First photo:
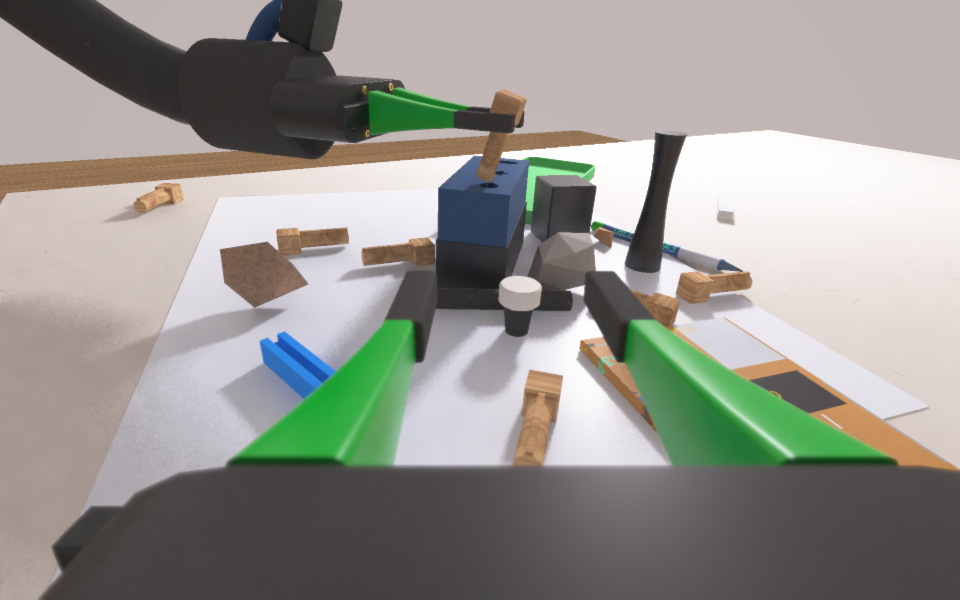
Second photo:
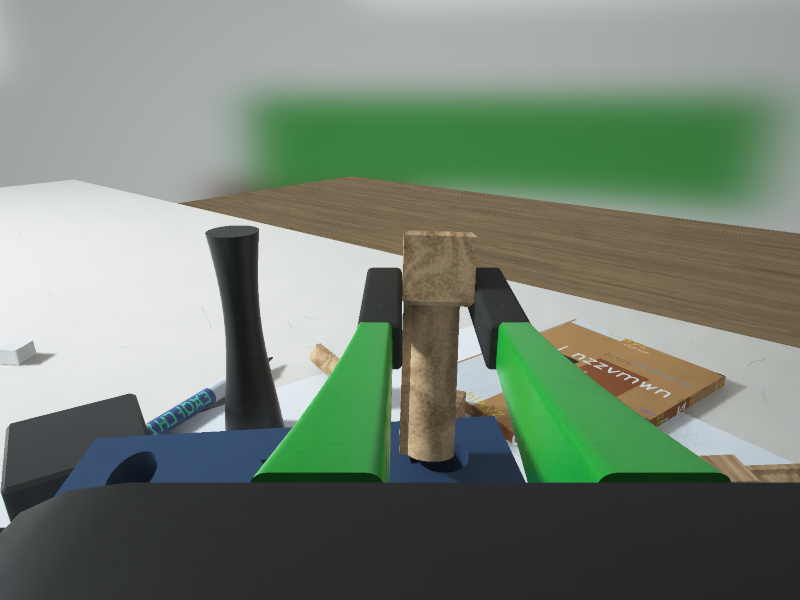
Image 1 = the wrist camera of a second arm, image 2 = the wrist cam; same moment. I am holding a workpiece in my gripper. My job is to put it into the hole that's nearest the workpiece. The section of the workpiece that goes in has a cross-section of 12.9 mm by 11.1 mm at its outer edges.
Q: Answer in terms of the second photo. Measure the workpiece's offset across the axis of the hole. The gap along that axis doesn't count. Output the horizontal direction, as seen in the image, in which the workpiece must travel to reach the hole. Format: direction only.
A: right
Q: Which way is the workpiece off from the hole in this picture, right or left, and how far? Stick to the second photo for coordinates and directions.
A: Left, 3 mm
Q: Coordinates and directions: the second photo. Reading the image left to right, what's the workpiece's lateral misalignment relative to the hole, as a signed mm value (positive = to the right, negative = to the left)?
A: -3 mm
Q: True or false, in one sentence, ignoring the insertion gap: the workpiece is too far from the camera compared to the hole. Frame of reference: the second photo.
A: False, it is not too far from the camera.
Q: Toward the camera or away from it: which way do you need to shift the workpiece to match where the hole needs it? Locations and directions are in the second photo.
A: Away
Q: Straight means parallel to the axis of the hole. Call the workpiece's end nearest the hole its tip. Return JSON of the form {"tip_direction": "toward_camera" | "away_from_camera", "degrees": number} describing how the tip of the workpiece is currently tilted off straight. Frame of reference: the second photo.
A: {"tip_direction": "toward_camera", "degrees": 16}
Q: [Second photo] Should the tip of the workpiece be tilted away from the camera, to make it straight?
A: Yes
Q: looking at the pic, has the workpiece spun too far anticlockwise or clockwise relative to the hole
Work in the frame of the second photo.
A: clockwise
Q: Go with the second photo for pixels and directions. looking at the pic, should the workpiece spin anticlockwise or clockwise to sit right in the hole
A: anticlockwise
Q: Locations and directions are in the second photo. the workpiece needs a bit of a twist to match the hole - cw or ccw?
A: ccw
